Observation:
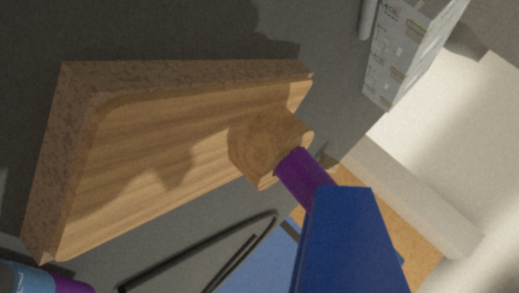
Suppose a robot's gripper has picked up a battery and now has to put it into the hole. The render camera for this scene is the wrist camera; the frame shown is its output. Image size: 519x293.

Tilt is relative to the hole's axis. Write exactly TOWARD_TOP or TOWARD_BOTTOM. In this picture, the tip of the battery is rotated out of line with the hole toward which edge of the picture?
TOWARD_TOP
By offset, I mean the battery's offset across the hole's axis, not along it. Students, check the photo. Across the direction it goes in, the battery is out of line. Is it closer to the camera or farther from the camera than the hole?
Closer
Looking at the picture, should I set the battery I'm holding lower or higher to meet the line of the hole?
lower
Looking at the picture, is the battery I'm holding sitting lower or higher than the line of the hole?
higher
